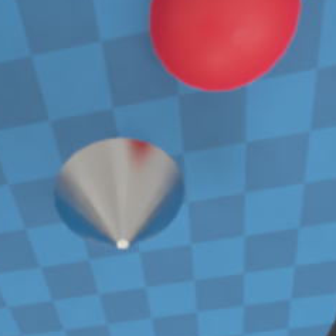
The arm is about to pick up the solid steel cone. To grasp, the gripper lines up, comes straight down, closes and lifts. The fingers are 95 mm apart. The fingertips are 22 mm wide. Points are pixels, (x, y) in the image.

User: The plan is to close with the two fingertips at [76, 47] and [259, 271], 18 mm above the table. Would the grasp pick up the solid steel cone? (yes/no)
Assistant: no
